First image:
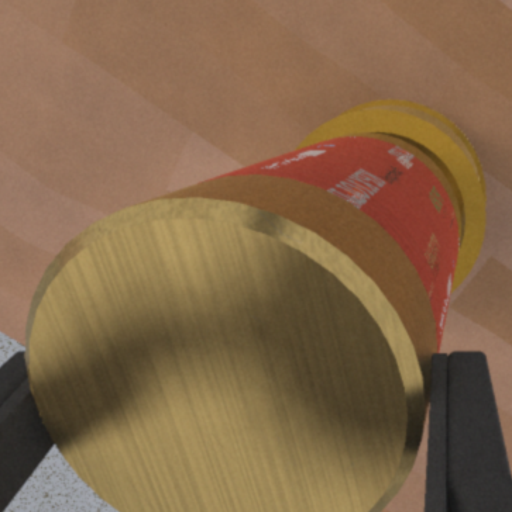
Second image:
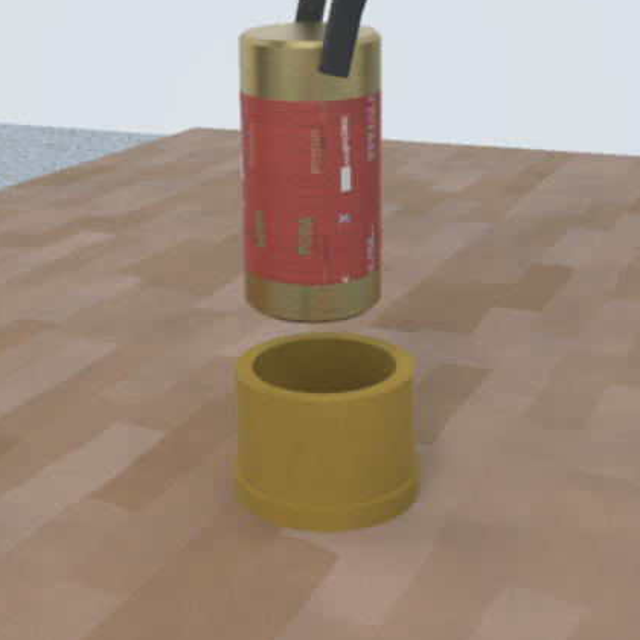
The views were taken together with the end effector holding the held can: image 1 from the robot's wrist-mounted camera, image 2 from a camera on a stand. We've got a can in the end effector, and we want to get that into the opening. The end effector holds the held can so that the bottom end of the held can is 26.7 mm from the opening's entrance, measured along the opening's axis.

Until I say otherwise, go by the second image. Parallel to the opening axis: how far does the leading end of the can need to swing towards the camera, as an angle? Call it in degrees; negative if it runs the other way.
3
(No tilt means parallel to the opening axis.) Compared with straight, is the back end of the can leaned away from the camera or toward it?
Toward the camera
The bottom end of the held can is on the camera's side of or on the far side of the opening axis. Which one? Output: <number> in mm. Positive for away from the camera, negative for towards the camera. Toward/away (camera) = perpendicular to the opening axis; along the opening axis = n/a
-0.2
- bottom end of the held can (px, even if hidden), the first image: (371,226)
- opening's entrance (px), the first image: (381,219)
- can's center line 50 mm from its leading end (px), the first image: (326,278)
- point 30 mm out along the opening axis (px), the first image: (368,241)
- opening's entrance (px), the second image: (324,364)
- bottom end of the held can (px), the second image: (312,298)
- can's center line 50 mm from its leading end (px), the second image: (311,172)
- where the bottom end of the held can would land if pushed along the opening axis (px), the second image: (314,364)
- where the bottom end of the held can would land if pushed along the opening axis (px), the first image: (382,208)
